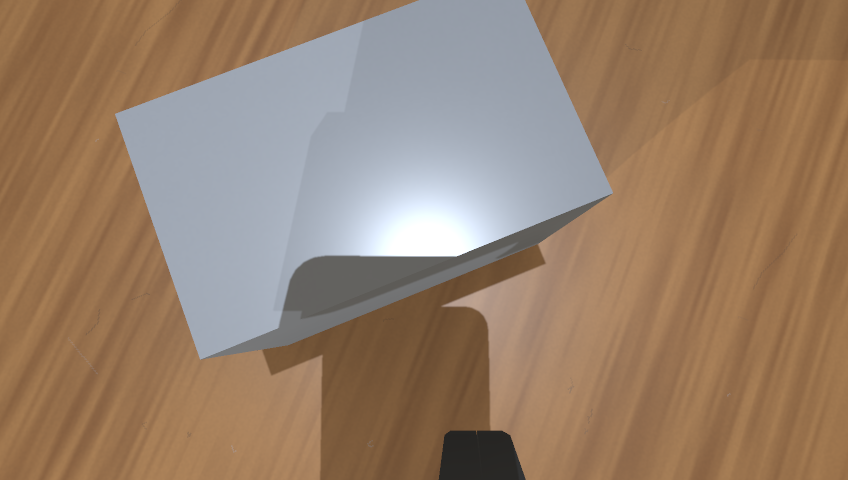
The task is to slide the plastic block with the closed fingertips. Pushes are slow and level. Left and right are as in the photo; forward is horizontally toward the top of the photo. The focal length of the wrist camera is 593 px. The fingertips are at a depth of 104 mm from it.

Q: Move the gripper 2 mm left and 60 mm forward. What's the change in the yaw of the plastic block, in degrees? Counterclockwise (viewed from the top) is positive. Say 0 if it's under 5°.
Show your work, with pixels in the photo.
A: The push goes from [475, 439] to [460, 108].
In the photo, it goes mostly up.
The center of mass is at [376, 194]. Projected to the push's height, it's at [374, 189].
The push's line passes right of the center of mass.
Pushing up, right of the center of mass, turns it counterclockwise.
Answer: 40

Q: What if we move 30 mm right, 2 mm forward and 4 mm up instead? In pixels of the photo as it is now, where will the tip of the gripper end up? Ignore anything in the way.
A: [655, 428]

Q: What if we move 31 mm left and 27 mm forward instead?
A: [303, 284]

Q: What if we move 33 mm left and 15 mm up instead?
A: [264, 458]

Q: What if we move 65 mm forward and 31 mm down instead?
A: [460, 133]
